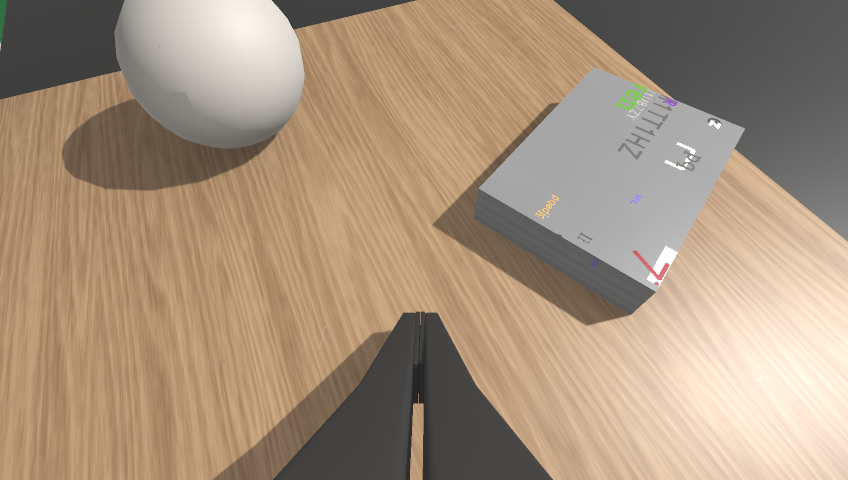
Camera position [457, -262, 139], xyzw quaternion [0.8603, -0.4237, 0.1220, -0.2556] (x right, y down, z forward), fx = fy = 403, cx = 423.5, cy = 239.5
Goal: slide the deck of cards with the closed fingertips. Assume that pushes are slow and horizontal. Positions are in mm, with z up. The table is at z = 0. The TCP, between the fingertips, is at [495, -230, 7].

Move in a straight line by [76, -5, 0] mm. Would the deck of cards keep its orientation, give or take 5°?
No

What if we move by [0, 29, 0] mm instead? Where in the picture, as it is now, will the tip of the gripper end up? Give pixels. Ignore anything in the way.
[358, 282]

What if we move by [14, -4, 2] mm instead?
[452, 303]

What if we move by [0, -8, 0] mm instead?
[439, 342]

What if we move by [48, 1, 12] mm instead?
[496, 217]

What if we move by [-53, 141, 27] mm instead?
[4, 180]
